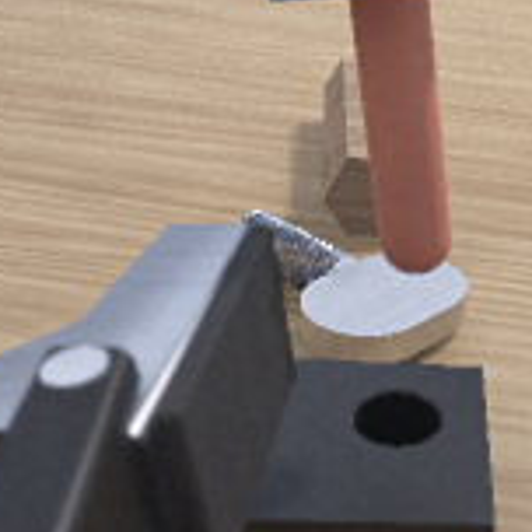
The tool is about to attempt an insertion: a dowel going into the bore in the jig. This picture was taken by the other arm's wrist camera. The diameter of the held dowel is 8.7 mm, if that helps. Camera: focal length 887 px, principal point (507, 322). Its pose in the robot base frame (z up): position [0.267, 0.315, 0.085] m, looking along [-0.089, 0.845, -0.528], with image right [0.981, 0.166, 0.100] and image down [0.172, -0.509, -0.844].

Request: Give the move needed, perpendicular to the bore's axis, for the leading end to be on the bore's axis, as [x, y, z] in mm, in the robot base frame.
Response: [-1.4, -2.4, 0.0]
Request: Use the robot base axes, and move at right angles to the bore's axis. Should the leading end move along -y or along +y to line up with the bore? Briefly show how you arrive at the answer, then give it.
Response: Move right ≈ -1.9 mm, along [0.97, 0.23, 0.00]
Move farther from the camera ≈ -2.1 mm, along [-0.23, 0.97, 0.00]
y: -1.9 × 0.23 + -2.1 × 0.97 = -2.5 mm
Answer: -y
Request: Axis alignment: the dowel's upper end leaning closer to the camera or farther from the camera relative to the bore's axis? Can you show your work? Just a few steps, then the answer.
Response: If it were straight, the dowel would be seen about 61° from end-on
It's seen about 72° from end-on
Its upper end leans 72 - 61 = 11° farther from the camera, so its leading end points closer to the camera
Answer: Farther
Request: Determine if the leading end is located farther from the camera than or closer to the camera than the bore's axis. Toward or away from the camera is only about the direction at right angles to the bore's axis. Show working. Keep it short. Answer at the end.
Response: Leading end at (419, 272), bore at (397, 416)
Gap along the axis ≈ 20.4 mm
Pushed straight in, it lands at (412, 407)
Its miss has a component of 9.7 px farther from the camera
Scale that way ≈ 4.71 px/mm
Offset = 9.7 / 4.71 = 2.1 mm
Answer: Farther
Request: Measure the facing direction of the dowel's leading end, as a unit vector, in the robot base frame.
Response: [0.19, -0.15, -0.97]
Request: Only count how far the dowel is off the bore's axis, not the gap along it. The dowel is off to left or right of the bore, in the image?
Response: Right
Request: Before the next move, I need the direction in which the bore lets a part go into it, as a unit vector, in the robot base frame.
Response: [0.00, 0.00, -1.00]
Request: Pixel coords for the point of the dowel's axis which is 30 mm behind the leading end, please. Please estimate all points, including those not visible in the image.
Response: (390, 10)
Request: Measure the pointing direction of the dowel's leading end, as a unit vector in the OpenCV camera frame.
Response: [0.07, 0.93, 0.36]
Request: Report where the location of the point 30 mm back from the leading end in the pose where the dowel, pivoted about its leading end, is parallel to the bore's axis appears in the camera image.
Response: (433, 18)
